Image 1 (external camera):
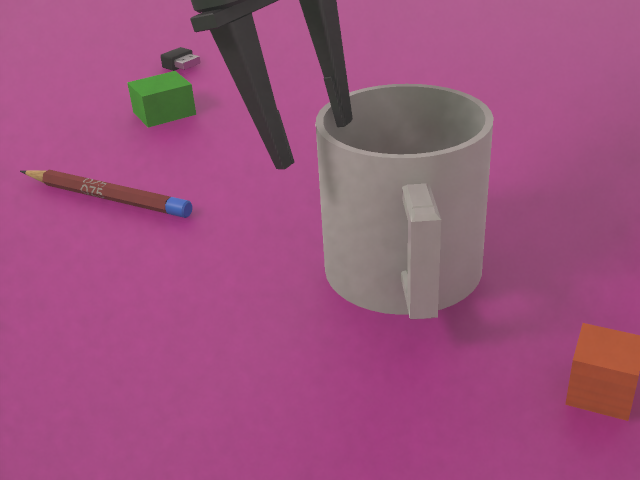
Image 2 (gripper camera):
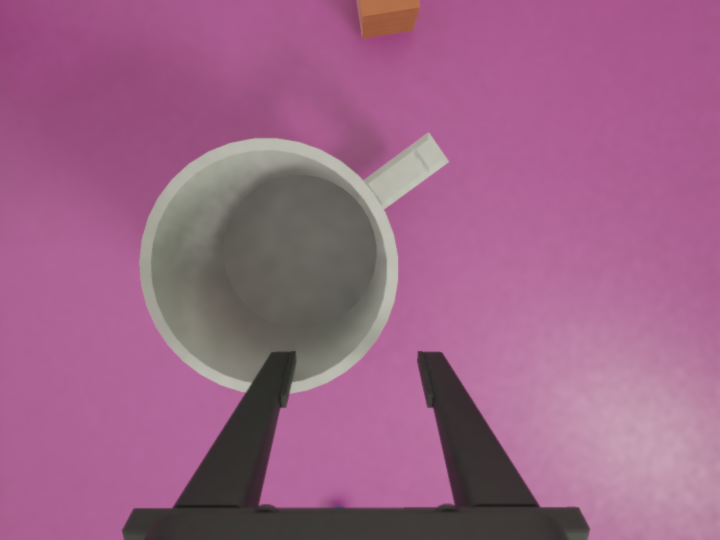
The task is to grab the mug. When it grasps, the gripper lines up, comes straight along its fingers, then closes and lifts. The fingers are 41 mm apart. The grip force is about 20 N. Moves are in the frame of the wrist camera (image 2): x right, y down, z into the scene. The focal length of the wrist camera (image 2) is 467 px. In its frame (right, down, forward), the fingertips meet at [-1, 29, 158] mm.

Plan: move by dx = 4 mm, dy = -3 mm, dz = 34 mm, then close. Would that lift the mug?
No.

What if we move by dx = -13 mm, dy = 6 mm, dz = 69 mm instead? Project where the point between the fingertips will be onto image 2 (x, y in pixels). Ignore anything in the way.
[330, 341]

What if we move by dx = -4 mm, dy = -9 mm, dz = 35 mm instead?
[348, 318]

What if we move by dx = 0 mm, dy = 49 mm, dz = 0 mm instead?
[356, 499]

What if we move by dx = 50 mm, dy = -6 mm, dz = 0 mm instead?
[503, 338]
